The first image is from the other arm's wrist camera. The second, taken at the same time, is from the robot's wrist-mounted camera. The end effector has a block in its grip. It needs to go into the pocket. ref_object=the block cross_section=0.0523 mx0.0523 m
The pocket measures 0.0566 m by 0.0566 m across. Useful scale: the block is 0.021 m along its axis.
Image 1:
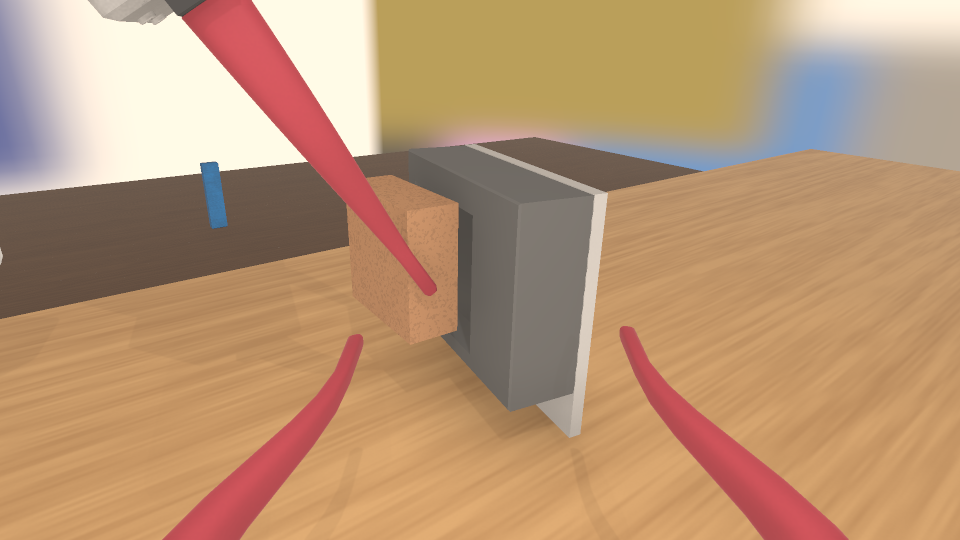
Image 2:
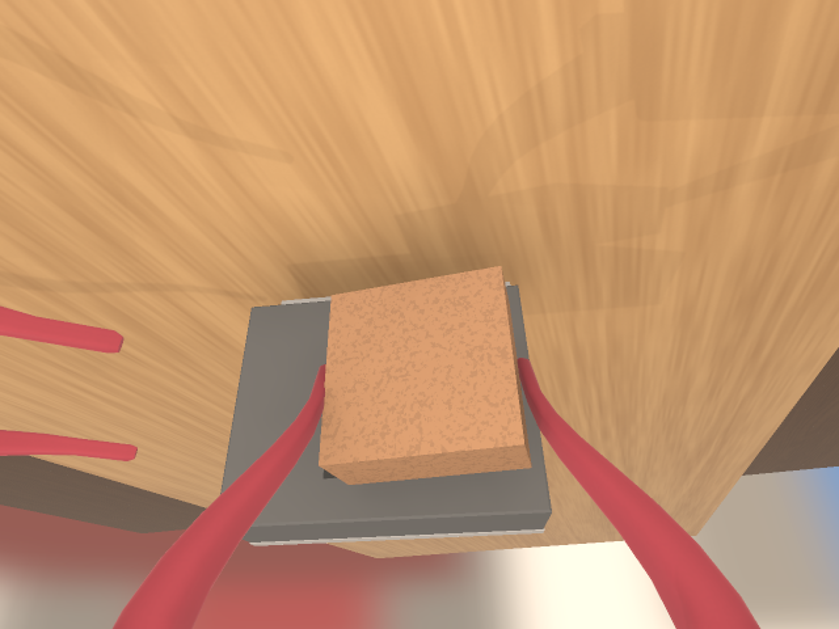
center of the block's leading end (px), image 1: (423, 249)
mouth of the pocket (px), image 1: (441, 263)
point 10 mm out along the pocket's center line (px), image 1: (418, 266)
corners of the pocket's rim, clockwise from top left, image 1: (415, 180), (472, 215), (469, 354), (417, 299)
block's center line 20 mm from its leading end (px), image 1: (379, 258)
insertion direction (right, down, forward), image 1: [0.89, -0.16, 0.44]
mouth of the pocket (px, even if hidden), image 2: (416, 384)
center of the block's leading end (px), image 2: (433, 389)
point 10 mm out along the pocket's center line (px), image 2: (412, 370)
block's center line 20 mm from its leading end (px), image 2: (416, 361)
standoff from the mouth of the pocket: 5.6 mm
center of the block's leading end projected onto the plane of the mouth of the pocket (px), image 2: (435, 396)
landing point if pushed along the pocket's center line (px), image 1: (435, 247)
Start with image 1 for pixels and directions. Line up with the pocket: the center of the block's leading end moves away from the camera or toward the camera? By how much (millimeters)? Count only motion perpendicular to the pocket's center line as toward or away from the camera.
toward, 3.7 mm
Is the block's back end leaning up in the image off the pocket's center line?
no
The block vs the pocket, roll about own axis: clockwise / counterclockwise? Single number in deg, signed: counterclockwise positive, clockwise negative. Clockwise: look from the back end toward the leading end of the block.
0
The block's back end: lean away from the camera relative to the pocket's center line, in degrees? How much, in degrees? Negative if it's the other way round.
-8
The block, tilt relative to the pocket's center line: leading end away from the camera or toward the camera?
away
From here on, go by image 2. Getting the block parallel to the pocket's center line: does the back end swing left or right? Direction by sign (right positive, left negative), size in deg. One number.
+8
